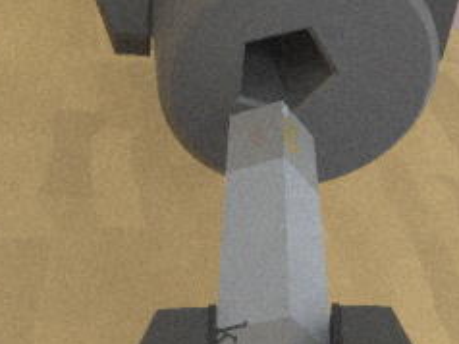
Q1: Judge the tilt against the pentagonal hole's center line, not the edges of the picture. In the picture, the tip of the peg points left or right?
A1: right

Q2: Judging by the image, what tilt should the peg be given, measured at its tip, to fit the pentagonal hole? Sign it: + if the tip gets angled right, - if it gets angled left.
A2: -9°

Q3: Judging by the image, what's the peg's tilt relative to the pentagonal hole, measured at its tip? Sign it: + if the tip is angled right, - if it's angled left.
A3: 9°

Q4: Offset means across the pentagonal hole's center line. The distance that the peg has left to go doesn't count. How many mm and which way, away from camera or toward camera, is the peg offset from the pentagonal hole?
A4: 5.3 mm away from the camera.

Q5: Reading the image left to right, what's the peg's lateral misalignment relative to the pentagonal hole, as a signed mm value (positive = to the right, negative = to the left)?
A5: -5.6 mm

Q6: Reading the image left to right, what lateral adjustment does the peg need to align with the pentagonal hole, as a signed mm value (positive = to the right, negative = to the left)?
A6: +5.6 mm

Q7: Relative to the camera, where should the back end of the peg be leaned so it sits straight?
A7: Away from the camera

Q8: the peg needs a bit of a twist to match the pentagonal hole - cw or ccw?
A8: cw
